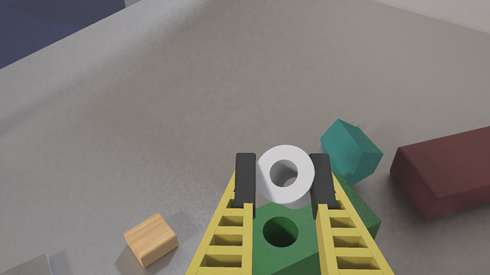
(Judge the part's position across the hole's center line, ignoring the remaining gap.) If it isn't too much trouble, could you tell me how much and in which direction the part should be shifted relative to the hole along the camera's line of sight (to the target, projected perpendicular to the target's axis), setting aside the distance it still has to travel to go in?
1.6 mm toward the camera

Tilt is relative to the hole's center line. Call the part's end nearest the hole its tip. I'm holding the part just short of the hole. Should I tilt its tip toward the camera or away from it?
Toward the camera.

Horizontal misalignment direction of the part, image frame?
right

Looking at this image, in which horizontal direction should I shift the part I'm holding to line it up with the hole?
To the left.

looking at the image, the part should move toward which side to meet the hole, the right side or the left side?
the left side

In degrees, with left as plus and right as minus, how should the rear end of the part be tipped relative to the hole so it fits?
-13°

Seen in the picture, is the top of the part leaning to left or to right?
left
